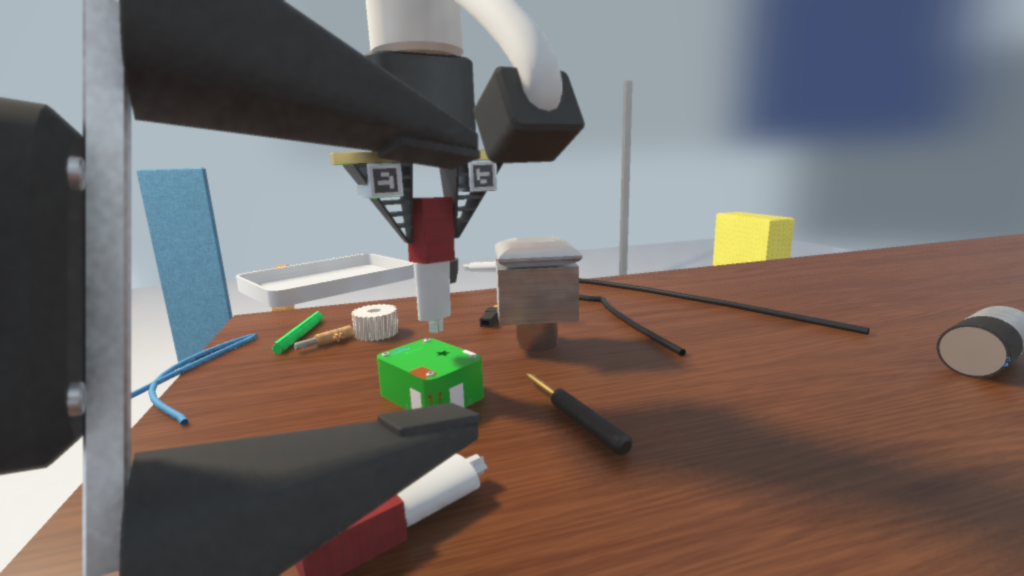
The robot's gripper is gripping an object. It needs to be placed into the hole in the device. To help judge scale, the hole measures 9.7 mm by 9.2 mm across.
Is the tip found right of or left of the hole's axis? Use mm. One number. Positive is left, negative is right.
4

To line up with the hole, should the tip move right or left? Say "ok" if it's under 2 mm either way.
right

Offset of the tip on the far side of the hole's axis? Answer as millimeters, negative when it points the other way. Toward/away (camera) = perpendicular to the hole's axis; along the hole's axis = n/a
-2

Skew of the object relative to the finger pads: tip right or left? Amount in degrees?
left, 3°

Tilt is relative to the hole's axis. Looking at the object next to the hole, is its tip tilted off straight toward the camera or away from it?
Its tip is tilted off toward the camera.

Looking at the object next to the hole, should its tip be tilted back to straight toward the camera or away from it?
Its tip should be tilted back away from the camera.

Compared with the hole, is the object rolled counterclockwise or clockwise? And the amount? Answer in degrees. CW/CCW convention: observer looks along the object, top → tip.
Can't tell exactly from this view: somewhere between 13° clockwise and 18° counterclockwise. A closer look or another angle would help.

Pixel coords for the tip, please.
(435, 331)

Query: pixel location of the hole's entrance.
(443, 353)

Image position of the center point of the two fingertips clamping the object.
(432, 240)

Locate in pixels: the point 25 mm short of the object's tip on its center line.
(433, 289)

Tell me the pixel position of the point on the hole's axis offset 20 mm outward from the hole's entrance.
(440, 322)

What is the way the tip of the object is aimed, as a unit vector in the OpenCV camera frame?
[0.02, 0.98, 0.18]

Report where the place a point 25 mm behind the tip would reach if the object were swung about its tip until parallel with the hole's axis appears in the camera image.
(432, 290)

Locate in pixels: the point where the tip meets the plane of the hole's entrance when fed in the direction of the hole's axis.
(437, 355)
